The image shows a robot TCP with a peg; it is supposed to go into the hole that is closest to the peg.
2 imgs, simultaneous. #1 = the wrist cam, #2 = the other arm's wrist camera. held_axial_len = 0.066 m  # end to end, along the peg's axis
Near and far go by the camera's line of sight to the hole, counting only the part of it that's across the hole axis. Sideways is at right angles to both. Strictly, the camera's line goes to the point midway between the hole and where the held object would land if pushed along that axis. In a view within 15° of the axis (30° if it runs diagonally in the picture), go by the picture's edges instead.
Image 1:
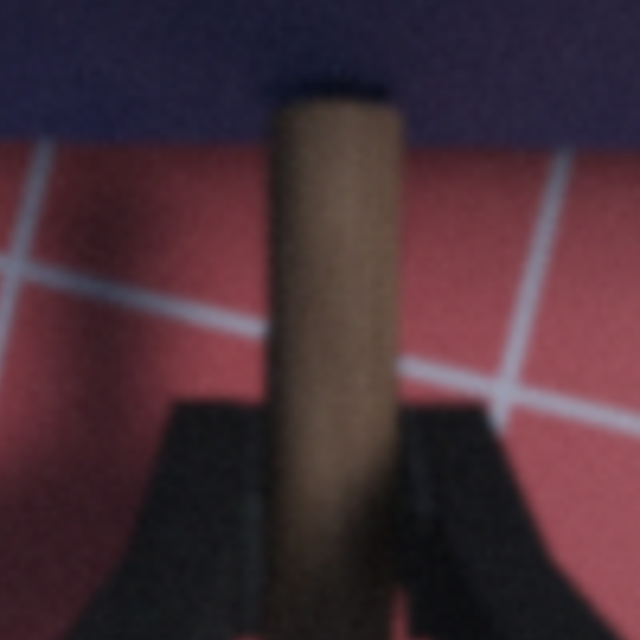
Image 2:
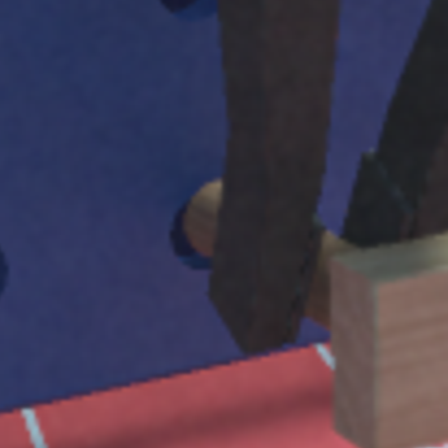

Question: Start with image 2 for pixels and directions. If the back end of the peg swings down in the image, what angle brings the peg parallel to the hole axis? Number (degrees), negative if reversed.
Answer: 0
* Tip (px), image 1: (334, 118)
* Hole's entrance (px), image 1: (324, 94)
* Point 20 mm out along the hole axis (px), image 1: (320, 326)
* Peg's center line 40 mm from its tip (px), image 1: (328, 591)
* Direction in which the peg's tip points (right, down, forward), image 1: [0.01, -1.00, 0.03]
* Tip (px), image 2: (219, 218)
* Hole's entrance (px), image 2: (207, 230)
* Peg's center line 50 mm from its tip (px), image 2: (391, 316)
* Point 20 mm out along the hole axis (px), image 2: (268, 267)
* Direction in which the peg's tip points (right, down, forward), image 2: [-0.47, -0.31, 0.83]
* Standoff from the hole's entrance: 2.6 mm
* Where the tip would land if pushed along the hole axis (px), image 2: (212, 213)
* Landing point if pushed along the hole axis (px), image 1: (334, 87)
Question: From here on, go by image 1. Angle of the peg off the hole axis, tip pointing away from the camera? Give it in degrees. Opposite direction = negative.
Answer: 0
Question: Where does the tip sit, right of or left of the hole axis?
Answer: Right
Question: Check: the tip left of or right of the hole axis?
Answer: Right
